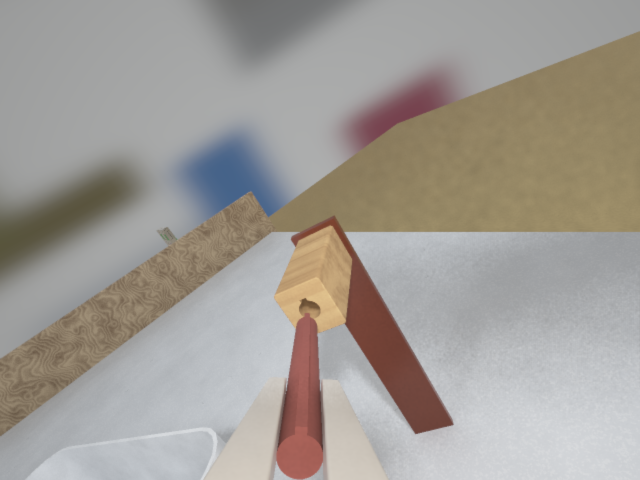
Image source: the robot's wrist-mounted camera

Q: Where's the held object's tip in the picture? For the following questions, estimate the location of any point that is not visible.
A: [306, 326]
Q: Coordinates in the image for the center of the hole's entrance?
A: [309, 309]
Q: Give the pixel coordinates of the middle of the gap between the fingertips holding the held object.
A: [303, 389]
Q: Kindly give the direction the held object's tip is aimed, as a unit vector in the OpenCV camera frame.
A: [-0.02, -0.05, 1.00]
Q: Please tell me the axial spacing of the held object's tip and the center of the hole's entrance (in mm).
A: 9
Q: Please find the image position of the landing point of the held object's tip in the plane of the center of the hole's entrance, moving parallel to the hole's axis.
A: [310, 311]
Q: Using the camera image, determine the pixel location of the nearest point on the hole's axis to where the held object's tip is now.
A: [305, 325]
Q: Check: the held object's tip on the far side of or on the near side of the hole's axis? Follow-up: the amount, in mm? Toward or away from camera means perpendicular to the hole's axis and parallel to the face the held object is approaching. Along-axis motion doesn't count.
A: 1 mm to the far side
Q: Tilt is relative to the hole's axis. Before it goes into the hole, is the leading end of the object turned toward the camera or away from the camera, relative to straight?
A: away
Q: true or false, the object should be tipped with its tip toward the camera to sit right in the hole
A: true
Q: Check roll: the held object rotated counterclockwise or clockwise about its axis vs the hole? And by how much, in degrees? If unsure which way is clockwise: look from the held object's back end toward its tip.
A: 32 deg clockwise
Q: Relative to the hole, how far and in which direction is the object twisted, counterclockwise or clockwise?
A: It's twisted 32° clockwise.
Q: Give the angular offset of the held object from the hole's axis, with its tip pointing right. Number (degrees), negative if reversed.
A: -3
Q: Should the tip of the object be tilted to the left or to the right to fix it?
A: The tip should be tilted to the right.
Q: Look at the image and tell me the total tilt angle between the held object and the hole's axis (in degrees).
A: 24
